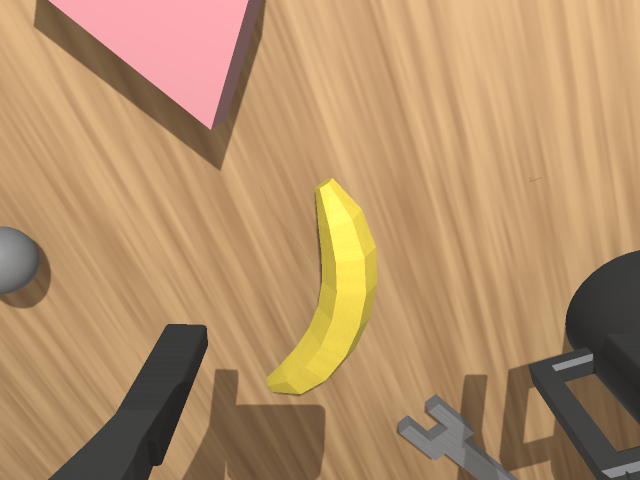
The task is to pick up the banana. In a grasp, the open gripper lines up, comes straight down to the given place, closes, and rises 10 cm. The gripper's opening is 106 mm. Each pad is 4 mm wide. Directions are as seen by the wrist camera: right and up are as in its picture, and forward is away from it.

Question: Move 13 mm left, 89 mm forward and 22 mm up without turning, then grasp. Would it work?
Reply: Yes
